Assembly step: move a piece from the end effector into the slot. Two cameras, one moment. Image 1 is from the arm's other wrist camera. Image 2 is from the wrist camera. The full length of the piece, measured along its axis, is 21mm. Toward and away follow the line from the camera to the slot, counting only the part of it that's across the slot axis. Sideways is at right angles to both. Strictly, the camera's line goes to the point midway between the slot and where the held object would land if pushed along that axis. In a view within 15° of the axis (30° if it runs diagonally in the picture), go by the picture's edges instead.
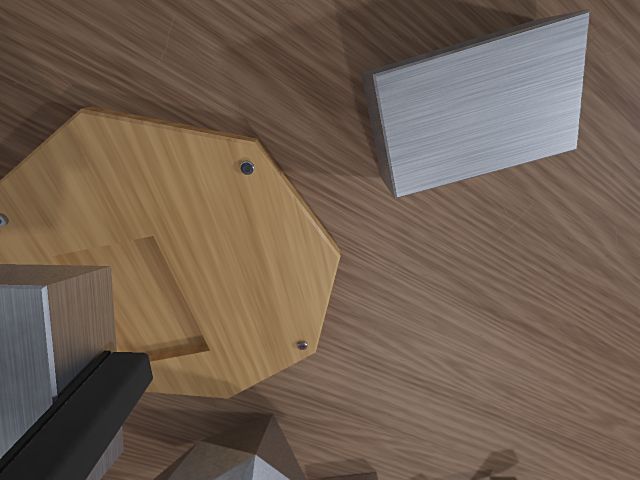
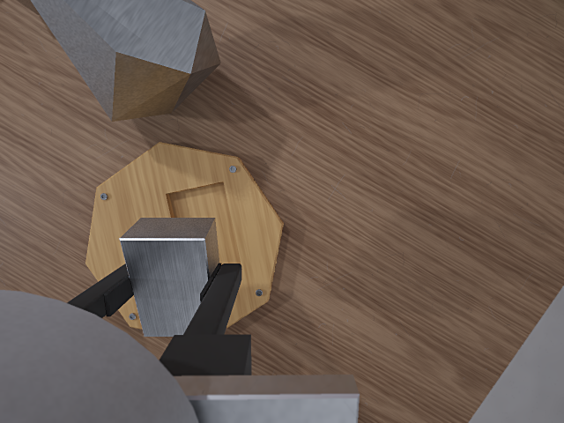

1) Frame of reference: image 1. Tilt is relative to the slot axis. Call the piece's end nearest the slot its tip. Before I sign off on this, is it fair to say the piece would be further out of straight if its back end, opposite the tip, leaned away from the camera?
No
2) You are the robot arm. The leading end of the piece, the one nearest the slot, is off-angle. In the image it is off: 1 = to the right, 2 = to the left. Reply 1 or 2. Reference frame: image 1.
1
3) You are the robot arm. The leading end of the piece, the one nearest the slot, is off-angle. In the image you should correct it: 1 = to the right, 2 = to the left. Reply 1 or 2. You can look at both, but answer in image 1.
2
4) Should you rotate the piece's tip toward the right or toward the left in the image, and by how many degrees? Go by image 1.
Toward the left, 16°
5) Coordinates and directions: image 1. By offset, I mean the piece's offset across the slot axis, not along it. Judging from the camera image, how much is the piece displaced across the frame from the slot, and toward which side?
10.1 mm toward the left
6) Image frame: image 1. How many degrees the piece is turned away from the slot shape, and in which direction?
12° clockwise
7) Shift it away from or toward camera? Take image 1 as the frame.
Away
